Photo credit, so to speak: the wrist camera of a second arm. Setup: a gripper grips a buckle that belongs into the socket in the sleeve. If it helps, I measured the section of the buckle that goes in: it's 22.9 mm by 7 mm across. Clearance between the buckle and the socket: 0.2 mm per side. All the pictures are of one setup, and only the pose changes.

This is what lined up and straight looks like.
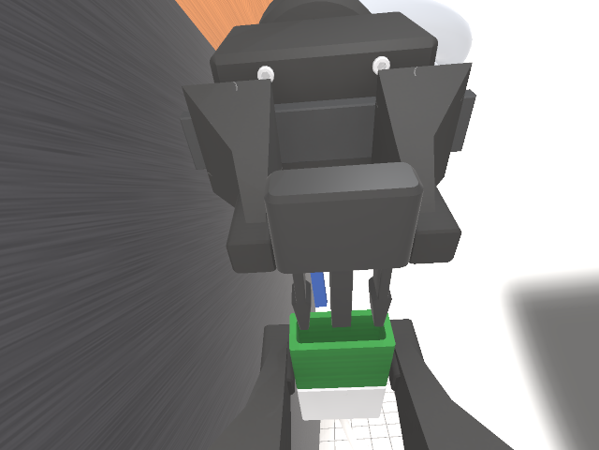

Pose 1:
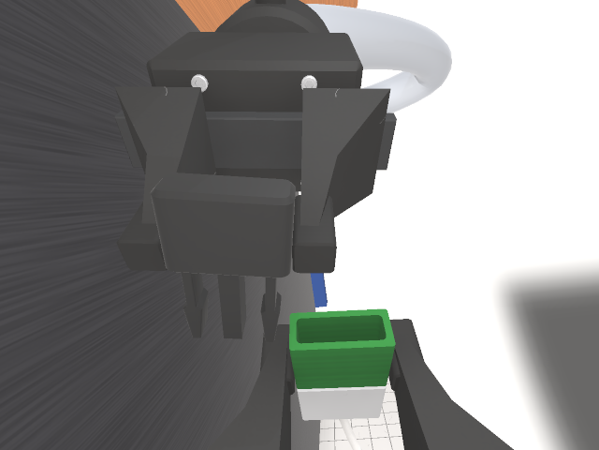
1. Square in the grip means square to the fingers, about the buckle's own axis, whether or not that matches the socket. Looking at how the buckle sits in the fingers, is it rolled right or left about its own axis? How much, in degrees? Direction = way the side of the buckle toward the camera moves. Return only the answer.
0 deg
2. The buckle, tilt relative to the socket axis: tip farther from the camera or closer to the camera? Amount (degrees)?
closer, 7 deg
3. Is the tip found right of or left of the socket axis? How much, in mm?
left, 27 mm
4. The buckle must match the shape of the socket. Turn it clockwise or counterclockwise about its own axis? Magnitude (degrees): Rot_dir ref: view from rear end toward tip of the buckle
counterclockwise, 1 deg
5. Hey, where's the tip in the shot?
(235, 328)
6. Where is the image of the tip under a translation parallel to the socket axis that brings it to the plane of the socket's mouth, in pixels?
(238, 336)

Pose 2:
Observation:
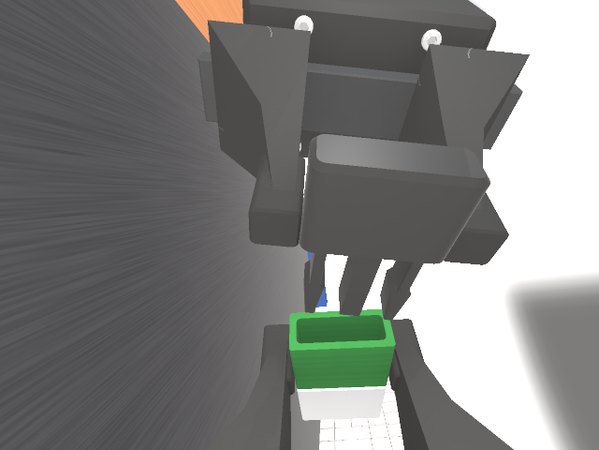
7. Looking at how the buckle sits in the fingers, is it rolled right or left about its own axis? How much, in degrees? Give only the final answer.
0 deg
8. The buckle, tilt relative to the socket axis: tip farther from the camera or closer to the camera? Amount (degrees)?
farther, 3 deg
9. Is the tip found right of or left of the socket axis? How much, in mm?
right, 2 mm
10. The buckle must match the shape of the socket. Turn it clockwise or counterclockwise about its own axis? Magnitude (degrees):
counterclockwise, 3 deg
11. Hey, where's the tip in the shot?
(348, 303)
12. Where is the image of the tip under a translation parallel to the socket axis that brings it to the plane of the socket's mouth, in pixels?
(347, 332)

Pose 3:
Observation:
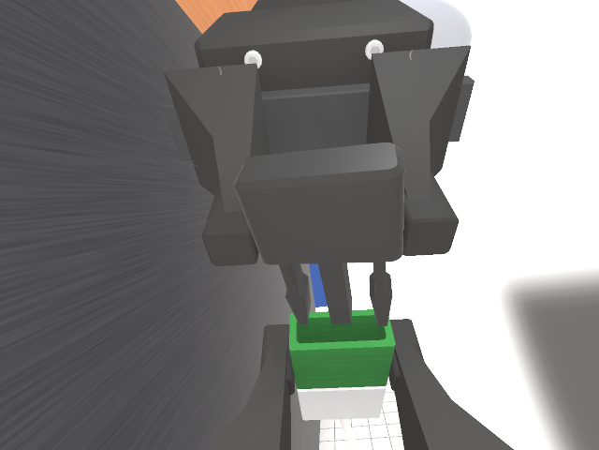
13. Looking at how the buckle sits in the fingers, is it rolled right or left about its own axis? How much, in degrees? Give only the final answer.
left, 8 deg
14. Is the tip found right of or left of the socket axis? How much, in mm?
right, 1 mm
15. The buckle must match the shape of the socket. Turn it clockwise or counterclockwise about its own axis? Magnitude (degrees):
counterclockwise, 8 deg
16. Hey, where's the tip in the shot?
(342, 312)
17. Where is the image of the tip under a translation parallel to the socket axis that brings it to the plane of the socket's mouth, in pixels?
(342, 336)

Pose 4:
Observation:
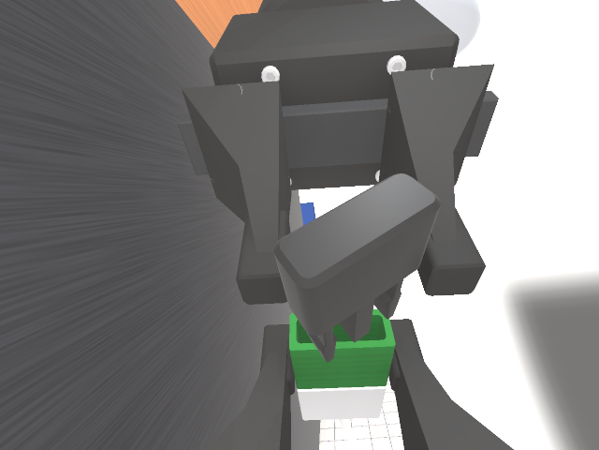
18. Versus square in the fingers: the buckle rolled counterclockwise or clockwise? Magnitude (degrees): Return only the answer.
counterclockwise, 32 deg
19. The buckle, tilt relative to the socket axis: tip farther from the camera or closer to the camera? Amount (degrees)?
farther, 10 deg
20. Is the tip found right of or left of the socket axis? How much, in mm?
right, 3 mm
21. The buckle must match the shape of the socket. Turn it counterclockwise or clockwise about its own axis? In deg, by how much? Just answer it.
clockwise, 32 deg
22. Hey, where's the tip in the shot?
(352, 326)
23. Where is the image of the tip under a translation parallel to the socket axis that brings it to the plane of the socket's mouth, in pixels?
(351, 338)

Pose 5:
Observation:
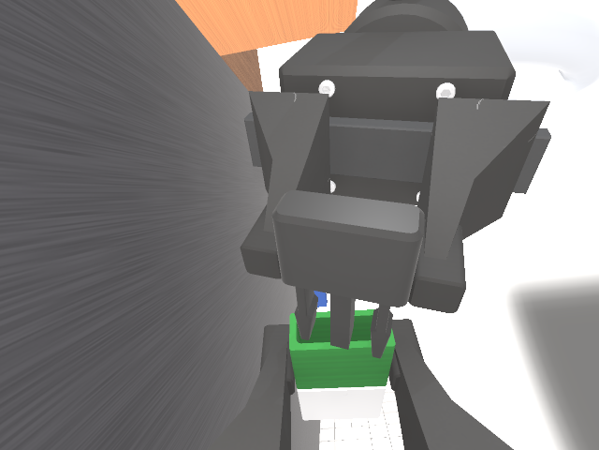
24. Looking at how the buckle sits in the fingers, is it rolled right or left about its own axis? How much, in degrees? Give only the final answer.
0 deg
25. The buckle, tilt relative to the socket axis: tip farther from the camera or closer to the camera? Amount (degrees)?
closer, 1 deg
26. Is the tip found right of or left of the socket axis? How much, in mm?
right, 1 mm
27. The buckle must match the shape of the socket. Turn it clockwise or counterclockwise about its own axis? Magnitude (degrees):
counterclockwise, 18 deg
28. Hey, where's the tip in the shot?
(342, 336)
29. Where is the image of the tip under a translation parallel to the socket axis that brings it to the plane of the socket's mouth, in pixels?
(342, 336)

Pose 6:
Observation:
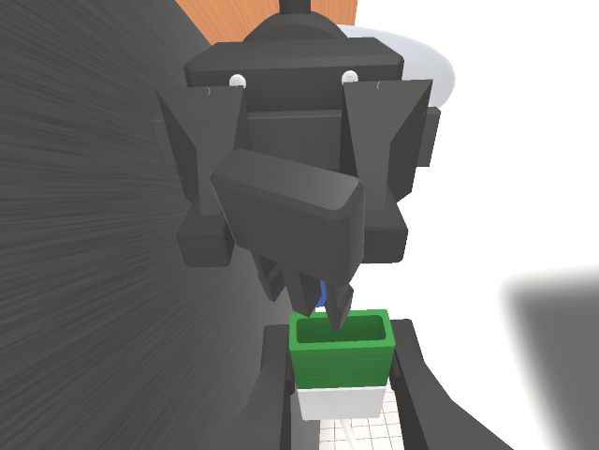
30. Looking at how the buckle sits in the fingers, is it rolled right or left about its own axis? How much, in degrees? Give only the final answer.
left, 31 deg
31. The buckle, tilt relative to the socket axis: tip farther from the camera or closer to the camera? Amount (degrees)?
farther, 6 deg
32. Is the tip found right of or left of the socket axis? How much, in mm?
left, 8 mm
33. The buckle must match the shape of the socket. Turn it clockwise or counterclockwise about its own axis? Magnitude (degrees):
counterclockwise, 31 deg
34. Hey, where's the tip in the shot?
(307, 303)
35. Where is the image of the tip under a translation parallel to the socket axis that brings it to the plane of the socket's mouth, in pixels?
(309, 323)

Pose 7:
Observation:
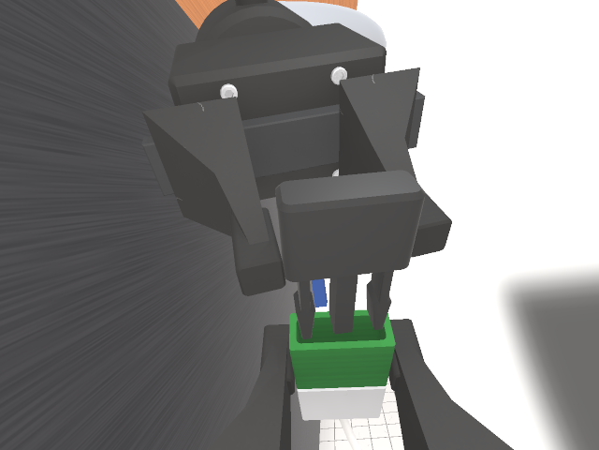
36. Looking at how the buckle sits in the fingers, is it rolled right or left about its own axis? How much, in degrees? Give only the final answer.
left, 6 deg
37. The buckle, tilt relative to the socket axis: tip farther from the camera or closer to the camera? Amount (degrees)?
closer, 3 deg
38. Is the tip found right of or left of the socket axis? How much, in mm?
0 mm
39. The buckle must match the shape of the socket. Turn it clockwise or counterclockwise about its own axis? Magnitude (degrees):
clockwise, 7 deg
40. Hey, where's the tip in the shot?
(340, 322)
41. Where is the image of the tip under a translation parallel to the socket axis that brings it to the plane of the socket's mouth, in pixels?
(340, 328)
